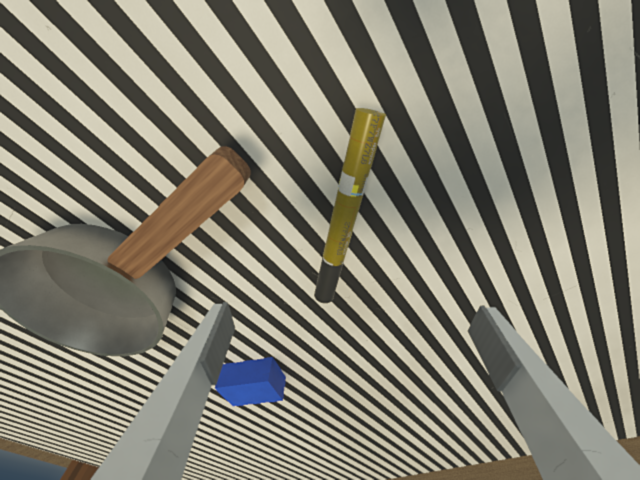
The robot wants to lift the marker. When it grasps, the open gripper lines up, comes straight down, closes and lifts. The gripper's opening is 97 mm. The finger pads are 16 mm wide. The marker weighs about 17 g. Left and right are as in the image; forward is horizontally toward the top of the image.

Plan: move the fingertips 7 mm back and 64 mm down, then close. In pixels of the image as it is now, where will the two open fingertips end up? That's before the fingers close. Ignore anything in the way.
(264, 238) and (422, 239)

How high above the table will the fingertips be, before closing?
26 mm

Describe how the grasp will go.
The fingers miss it, and close on air.
